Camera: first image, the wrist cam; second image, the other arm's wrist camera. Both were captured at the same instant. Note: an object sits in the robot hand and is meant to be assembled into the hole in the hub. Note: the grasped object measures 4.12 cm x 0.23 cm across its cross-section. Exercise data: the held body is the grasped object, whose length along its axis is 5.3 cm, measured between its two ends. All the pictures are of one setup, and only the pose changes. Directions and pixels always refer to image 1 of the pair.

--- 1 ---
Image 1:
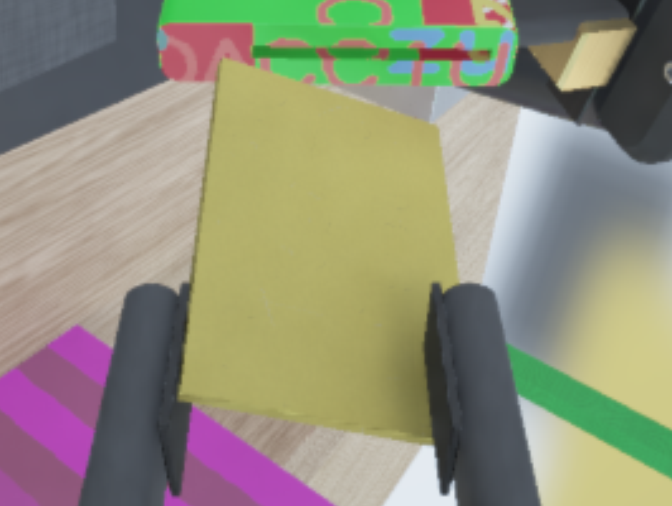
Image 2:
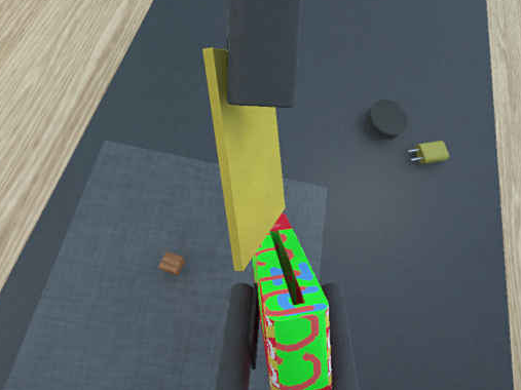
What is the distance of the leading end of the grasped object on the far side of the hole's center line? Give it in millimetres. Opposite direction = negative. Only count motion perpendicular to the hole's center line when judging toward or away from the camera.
4.1
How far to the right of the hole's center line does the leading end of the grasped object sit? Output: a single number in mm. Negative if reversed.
-7.0
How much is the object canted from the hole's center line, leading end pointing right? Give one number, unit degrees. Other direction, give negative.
-0.4
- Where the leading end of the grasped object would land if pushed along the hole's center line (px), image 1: [332, 71]

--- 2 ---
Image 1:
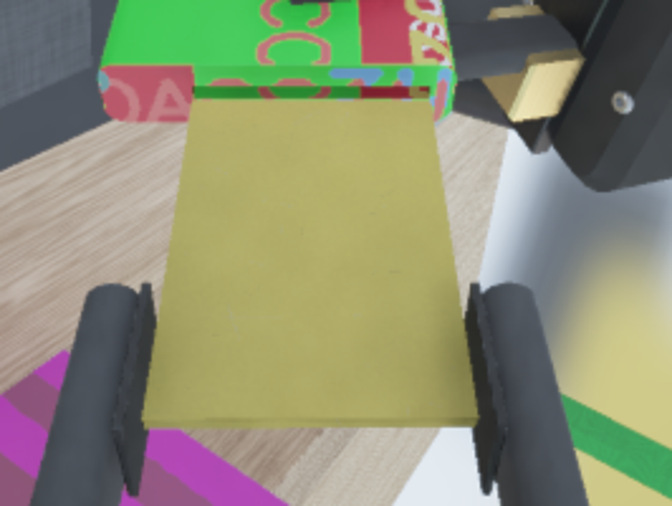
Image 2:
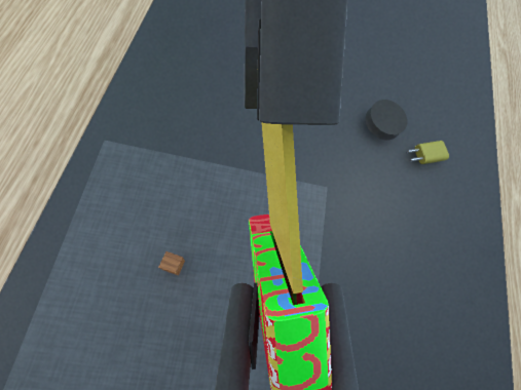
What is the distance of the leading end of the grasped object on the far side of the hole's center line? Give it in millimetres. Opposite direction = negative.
0.0
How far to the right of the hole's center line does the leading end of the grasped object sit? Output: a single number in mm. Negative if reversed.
0.0
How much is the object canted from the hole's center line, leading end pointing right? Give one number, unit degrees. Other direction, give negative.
0.0
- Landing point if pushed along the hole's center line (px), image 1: [311, 92]

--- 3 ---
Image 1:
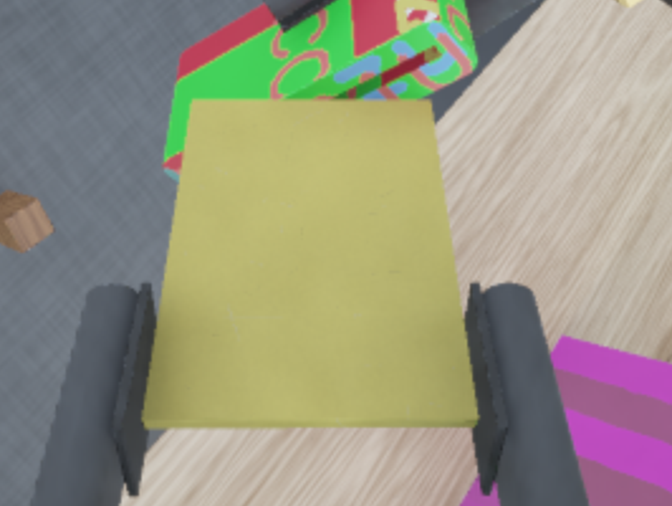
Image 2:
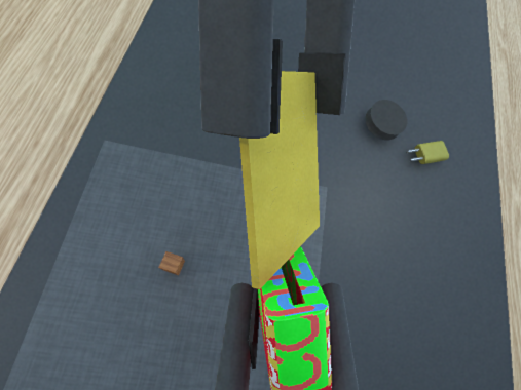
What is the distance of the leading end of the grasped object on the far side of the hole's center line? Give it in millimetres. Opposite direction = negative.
-0.7
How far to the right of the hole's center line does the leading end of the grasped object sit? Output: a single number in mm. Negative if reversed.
-4.3
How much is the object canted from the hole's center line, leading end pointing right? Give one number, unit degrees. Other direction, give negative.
0.8
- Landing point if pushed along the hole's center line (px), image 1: [311, 101]
